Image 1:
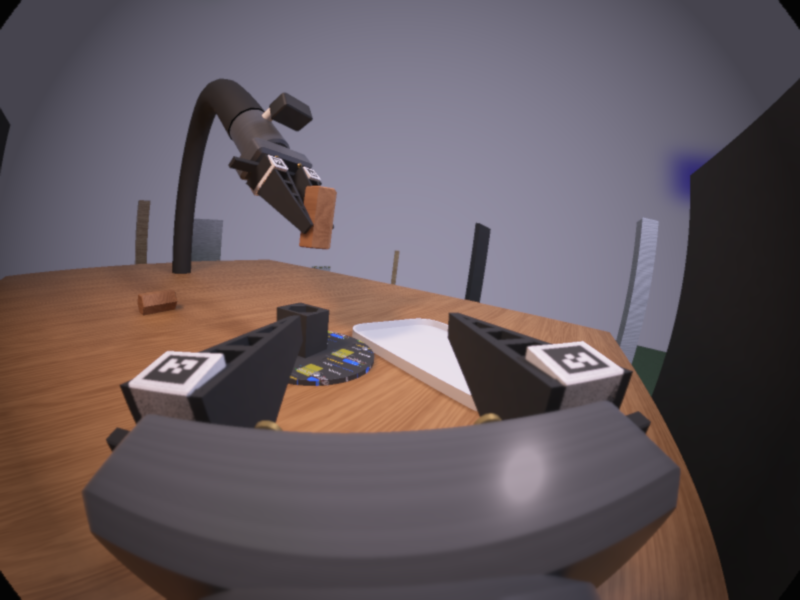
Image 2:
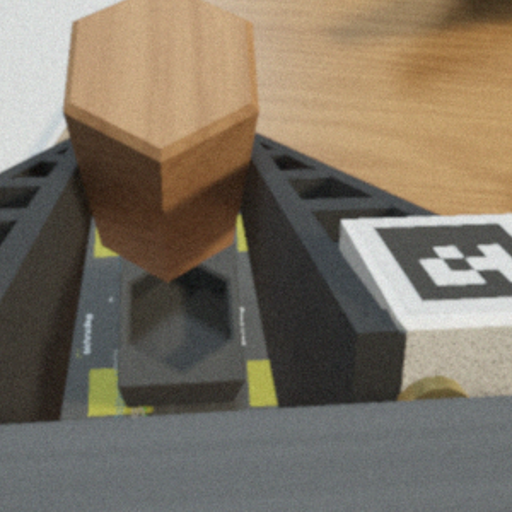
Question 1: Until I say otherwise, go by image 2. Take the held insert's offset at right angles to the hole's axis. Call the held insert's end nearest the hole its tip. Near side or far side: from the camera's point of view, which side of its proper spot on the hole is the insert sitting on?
Far side
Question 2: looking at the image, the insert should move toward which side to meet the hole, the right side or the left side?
the right side
